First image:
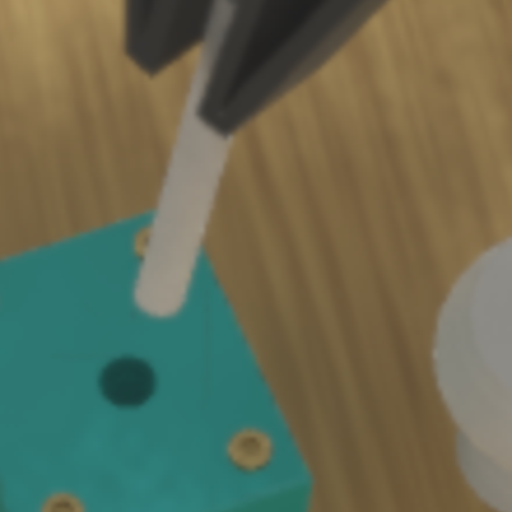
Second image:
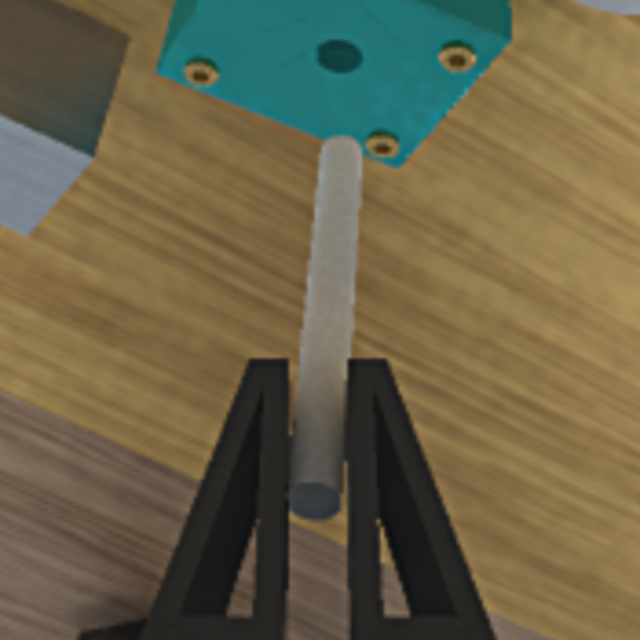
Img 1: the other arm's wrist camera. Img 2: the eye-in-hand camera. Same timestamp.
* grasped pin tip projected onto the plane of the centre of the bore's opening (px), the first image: x=156, y=377
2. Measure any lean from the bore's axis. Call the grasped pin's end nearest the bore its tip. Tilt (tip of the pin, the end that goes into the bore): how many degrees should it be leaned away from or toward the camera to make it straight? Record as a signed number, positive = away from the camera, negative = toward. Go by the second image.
-12°
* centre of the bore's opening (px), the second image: x=339, y=56
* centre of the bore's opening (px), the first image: x=127, y=382
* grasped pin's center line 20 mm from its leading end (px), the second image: x=331, y=278
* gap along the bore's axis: 17.7 mm
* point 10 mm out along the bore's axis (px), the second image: x=332, y=114
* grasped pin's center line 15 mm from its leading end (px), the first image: x=184, y=205
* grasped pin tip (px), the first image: x=158, y=296
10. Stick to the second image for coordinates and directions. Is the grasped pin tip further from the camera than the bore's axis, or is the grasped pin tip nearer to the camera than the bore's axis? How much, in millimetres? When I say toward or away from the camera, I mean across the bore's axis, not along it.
2.8 mm nearer
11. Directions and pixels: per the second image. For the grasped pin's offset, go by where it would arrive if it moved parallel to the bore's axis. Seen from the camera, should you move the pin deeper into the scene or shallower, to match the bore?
Deeper
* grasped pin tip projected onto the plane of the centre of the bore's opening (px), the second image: x=353, y=44
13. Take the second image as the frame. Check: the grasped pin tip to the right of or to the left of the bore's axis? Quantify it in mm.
1.8 mm right
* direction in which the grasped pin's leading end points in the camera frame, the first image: [-0.12, 0.53, 0.84]
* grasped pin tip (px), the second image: x=341, y=152
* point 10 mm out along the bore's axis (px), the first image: x=128, y=337
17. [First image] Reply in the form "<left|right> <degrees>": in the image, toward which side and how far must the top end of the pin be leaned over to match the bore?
left 9
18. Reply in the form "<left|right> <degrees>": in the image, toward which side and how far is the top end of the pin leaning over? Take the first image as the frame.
right 9
